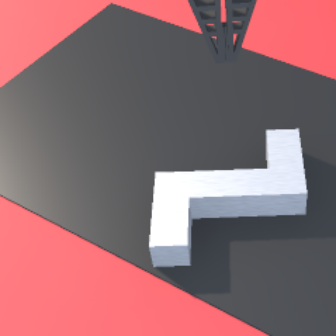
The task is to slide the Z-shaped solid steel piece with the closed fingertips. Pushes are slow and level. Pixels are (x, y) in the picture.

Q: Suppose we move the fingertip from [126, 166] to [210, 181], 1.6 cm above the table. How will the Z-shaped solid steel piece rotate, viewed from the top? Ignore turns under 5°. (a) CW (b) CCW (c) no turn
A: b
